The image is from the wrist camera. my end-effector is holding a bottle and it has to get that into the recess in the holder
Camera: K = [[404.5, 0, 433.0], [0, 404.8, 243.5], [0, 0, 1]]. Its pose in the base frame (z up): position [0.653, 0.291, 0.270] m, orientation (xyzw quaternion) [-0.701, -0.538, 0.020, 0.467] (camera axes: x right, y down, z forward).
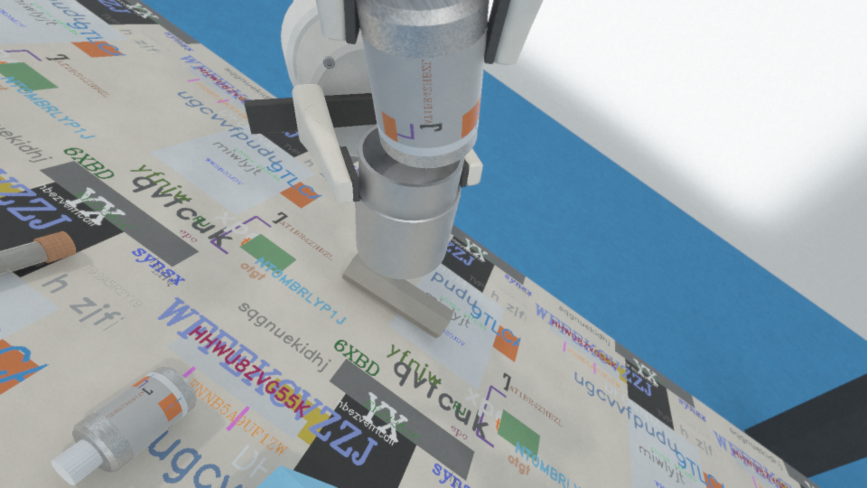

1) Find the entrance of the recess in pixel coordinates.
(412,150)
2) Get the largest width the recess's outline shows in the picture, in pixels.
98
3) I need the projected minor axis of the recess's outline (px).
62
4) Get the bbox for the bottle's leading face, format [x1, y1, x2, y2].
[387, 109, 470, 167]
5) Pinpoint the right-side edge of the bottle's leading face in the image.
(470,138)
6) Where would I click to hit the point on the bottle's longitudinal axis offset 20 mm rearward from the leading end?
(426,81)
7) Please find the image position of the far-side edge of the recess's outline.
(416,122)
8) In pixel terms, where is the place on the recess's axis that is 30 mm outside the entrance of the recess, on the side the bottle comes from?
(421,64)
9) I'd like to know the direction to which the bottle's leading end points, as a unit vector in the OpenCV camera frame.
[0.02, 0.54, 0.84]
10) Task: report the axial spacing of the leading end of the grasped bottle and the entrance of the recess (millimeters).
9.5
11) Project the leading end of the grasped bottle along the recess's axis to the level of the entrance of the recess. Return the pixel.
(425,160)
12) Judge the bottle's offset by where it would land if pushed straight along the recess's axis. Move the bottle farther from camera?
Yes
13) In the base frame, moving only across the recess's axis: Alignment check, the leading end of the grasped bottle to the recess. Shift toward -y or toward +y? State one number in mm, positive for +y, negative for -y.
-1.9
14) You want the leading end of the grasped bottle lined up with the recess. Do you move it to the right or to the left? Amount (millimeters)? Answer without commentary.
4.7 mm left
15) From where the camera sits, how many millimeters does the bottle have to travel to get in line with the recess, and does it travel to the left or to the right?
4.7 mm, to the left
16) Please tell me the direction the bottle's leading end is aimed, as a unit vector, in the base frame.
[-0.04, 0.56, -0.83]
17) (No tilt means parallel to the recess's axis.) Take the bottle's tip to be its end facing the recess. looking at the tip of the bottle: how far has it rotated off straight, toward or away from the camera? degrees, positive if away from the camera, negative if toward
+7°
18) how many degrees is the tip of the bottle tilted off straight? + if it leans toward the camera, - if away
-7°
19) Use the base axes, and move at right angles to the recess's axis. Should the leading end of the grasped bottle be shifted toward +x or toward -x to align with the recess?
-x
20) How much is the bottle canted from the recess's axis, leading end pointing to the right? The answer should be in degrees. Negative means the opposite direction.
8
